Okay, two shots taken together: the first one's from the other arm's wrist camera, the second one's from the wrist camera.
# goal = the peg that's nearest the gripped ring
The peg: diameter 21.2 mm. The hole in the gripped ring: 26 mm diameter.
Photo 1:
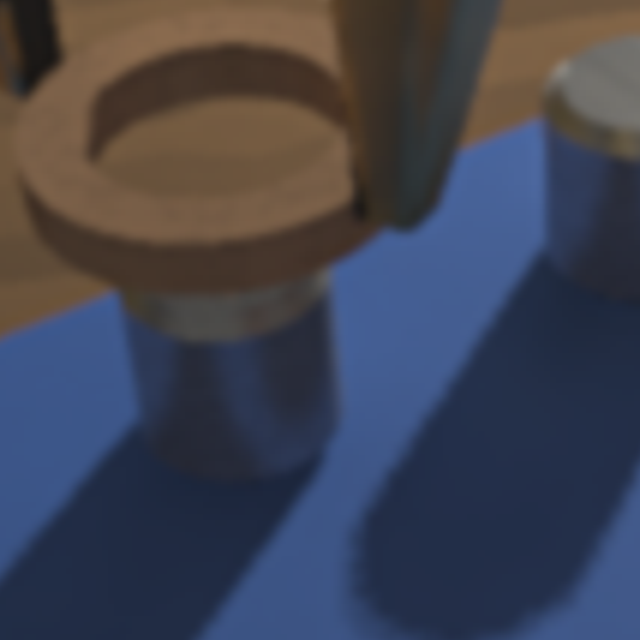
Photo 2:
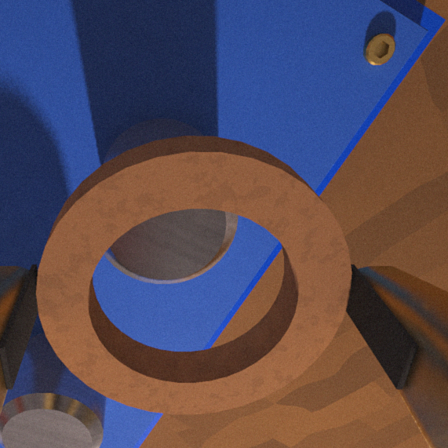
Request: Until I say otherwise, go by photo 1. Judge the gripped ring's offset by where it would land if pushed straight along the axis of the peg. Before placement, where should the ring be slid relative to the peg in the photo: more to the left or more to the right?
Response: It should be slid more to the left.
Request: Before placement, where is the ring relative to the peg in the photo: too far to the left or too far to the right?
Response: It's too far to the right.
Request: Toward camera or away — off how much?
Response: 5 mm away from the camera.
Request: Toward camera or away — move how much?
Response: 5 mm toward the camera.
